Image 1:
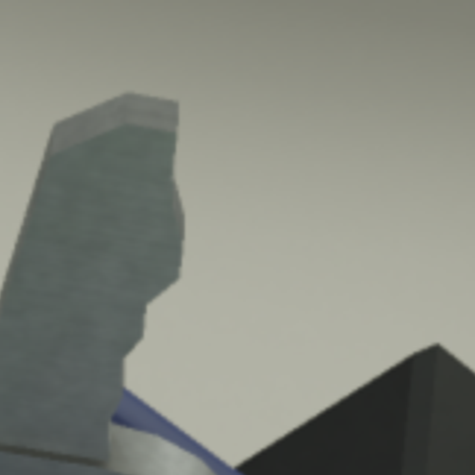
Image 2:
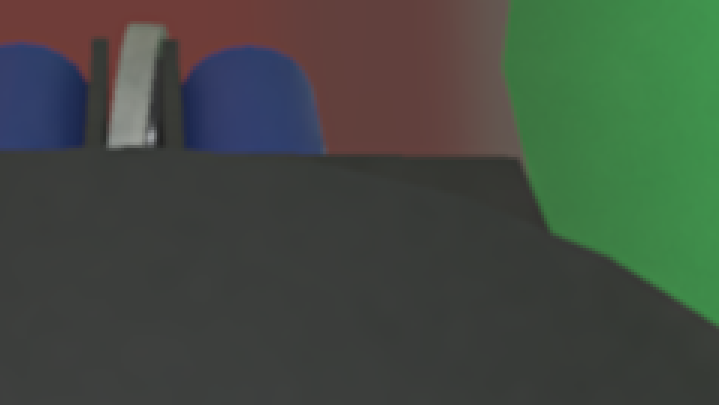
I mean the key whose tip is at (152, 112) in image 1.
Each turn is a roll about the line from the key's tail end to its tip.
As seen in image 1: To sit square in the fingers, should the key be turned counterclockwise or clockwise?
clockwise
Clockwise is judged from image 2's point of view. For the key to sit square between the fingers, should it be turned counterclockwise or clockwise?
counterclockwise
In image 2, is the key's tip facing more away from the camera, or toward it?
away
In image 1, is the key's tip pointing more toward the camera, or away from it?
toward
